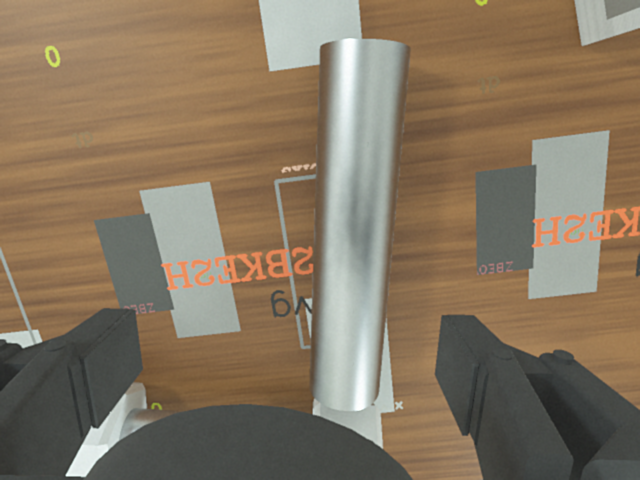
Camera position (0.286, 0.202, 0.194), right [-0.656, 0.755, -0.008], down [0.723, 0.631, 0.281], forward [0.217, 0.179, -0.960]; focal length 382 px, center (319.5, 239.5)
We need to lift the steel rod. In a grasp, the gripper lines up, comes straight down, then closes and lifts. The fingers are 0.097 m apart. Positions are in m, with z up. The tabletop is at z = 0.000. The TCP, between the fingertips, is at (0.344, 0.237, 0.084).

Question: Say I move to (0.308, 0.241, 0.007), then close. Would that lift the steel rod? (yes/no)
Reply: yes

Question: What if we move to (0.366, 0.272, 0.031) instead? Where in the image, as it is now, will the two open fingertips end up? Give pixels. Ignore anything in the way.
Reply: (224, 353) and (422, 357)

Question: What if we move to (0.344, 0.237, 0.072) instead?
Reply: (156, 320) and (427, 325)
